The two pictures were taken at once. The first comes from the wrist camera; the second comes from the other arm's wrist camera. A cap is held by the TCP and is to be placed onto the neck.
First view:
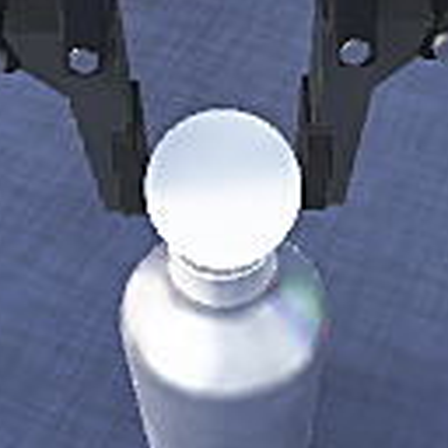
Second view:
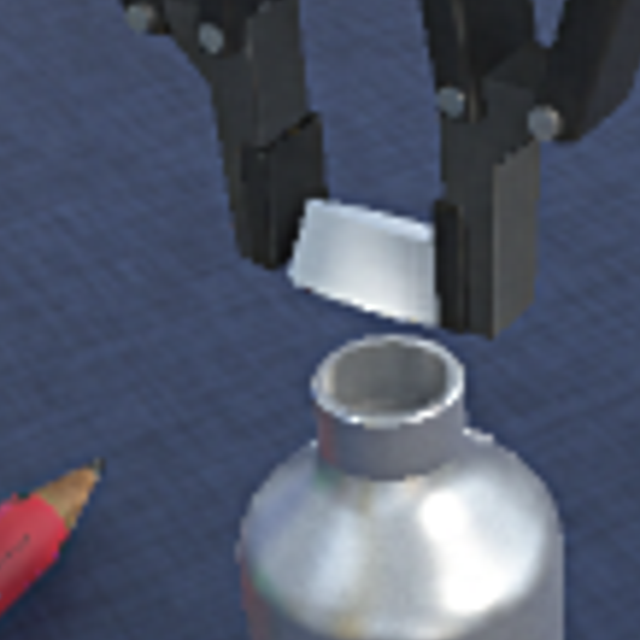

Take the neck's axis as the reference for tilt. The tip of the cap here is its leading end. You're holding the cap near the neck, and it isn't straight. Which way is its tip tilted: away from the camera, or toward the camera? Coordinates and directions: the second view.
toward

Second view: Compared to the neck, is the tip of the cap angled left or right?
Left.
